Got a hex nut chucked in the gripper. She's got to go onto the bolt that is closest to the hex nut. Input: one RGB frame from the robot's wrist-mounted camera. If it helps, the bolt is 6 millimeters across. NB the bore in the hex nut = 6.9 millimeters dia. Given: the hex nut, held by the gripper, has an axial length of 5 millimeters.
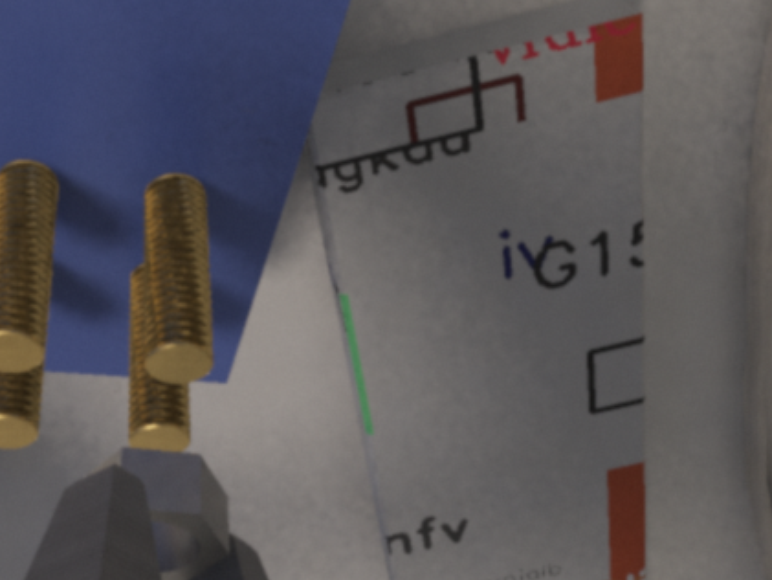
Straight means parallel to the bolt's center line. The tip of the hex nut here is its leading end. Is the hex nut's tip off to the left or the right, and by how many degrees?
The right, 2°

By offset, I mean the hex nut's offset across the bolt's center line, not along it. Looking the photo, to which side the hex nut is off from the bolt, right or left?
Left

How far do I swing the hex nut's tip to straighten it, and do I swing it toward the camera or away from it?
6°, toward the camera

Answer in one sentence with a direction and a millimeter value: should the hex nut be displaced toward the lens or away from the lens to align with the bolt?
It should be displaced 3 mm away from the lens.
